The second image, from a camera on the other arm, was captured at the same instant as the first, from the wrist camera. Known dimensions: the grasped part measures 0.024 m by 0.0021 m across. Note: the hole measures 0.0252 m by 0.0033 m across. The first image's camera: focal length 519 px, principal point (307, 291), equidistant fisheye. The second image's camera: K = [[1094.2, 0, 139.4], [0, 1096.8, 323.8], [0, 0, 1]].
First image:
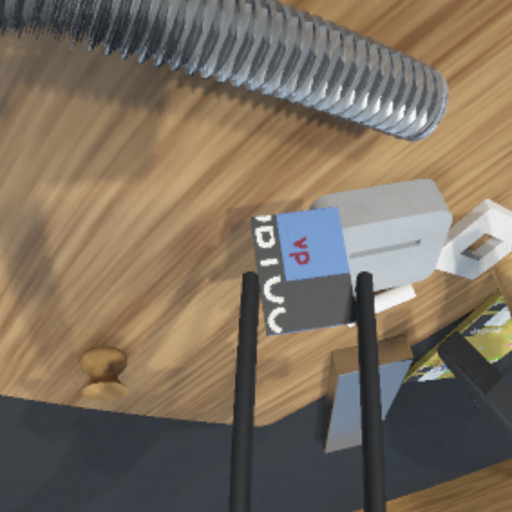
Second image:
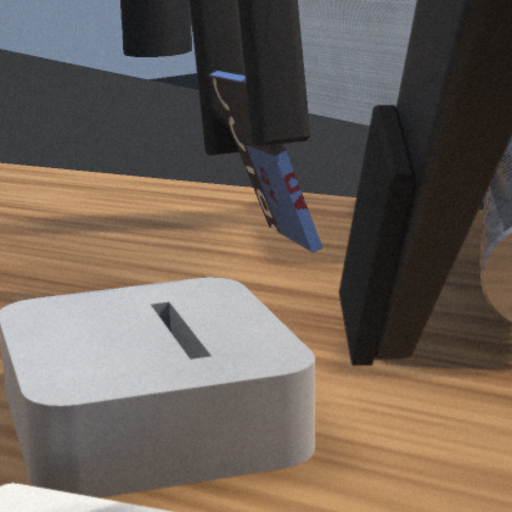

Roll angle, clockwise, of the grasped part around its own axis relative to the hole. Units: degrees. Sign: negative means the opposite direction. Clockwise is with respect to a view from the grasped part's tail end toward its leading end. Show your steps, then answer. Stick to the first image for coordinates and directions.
Across its leading end, its midline runs from (250, 218) to (337, 207)
Matched to the hole, that would run from (250, 218) to (337, 207)
So it's rolled about 0°
So: 0
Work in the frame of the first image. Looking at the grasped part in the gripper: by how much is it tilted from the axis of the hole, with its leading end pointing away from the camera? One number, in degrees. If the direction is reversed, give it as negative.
-18
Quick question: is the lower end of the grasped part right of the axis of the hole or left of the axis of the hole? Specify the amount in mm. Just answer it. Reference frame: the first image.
Left, 22.1 mm
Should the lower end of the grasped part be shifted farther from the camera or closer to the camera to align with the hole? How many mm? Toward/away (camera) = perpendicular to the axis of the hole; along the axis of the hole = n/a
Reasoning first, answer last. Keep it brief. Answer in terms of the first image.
The first image: leading end at (293, 212), hole at (385, 249)
The second image: leading end at (294, 237), hole at (179, 328)
Let g be the gap along the axis, d the offset away from the first image's camera, and s the offset to the right in the first image
s ≈ -22.1 mm
In the first image it looks -18.4 mm out along the axis: 0.85 g + 0.53 d + 0.04 s = -18.4
In the second image it looks 22.2 mm across the axis (right is positive): -0.88 d + 0.48 s = 22.2
Solving: g = 2.6 mm, d = -37.3 mm
So: Farther, 37.3 mm
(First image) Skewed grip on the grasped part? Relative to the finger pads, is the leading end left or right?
Left
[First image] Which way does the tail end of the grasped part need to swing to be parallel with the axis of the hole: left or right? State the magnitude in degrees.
Right, 9°
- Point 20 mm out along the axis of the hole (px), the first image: (405, 299)
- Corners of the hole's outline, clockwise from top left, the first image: (349, 253), (421, 239), (419, 245), (349, 259)
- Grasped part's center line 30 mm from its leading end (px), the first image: (311, 321)
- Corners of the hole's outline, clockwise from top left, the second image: (150, 304), (169, 301), (212, 356), (190, 359)
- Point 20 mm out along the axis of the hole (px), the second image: (173, 202)
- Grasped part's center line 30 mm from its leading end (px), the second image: (235, 86)
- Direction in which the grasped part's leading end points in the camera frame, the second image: [0.39, 0.86, 0.33]
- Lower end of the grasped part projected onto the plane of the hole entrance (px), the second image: (294, 251)
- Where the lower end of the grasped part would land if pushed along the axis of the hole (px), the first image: (291, 205)
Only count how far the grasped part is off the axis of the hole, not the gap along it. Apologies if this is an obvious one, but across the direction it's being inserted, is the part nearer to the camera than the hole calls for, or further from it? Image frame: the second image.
further
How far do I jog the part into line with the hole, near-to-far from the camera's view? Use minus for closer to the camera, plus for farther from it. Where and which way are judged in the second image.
-38.9 mm
